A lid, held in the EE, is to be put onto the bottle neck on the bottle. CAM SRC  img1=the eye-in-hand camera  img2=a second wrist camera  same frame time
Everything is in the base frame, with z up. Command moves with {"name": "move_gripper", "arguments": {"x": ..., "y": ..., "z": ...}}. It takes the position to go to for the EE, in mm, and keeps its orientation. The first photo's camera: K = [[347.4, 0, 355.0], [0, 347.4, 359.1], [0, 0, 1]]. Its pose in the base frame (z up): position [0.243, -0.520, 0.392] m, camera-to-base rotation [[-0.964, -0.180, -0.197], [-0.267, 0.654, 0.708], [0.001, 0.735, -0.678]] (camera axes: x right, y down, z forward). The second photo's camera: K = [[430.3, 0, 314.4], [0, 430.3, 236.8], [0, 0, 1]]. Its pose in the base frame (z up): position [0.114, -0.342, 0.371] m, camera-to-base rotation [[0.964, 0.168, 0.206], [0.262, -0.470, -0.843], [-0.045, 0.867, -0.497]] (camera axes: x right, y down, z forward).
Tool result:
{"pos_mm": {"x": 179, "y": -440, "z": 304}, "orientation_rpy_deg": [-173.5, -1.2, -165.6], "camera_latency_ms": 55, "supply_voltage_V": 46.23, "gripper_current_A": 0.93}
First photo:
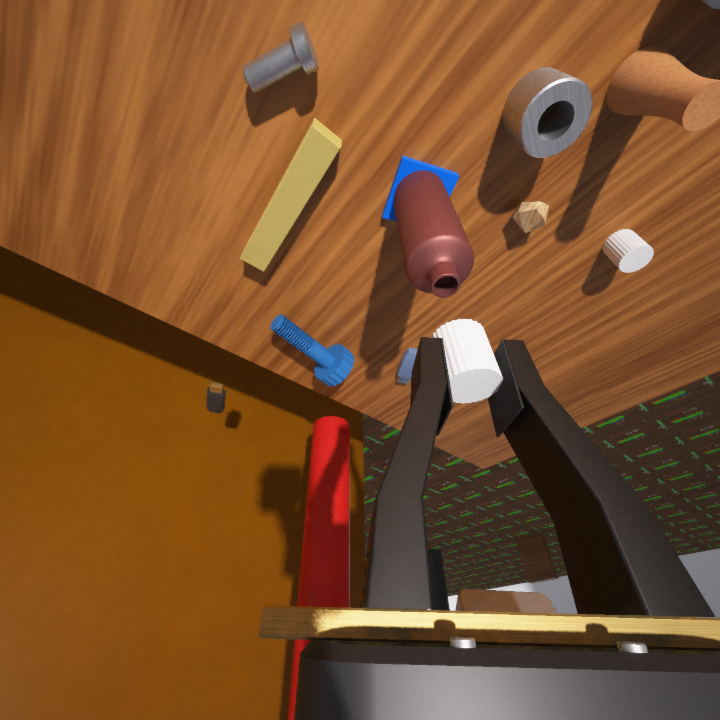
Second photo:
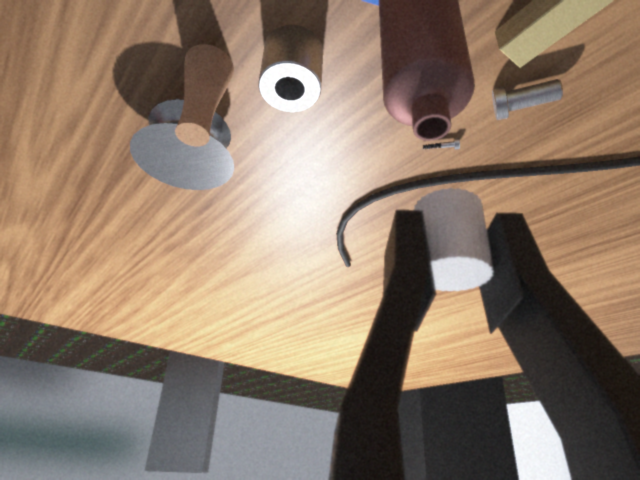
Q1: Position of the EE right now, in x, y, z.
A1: {"x": 179, "y": -440, "z": 304}
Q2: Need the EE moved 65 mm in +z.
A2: {"name": "move_gripper", "arguments": {"x": 179, "y": -440, "z": 369}}
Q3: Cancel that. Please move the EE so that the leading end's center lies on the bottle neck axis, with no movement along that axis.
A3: {"name": "move_gripper", "arguments": {"x": 177, "y": -440, "z": 304}}
